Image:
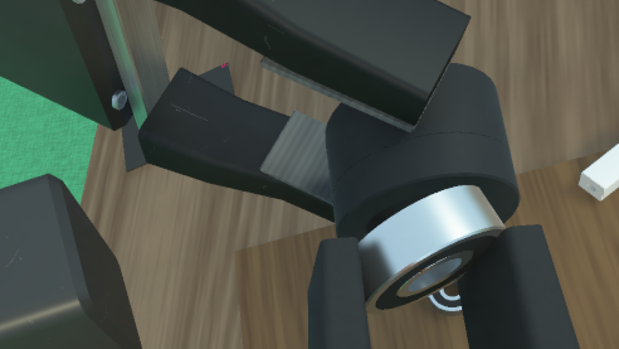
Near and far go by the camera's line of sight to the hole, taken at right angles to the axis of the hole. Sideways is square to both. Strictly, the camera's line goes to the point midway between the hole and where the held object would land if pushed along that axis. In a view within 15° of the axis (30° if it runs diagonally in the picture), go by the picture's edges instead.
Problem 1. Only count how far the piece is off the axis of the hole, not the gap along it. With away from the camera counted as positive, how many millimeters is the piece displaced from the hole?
-26.4 mm
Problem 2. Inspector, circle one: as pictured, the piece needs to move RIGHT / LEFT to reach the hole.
Right
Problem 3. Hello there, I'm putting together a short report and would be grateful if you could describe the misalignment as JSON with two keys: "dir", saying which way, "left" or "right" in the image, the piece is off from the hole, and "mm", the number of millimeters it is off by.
{"dir": "left", "mm": 2.7}
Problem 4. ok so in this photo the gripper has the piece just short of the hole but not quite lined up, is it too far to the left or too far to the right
too far to the left
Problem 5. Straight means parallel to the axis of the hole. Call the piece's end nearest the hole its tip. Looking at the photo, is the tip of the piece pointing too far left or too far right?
It's pointing too far left.
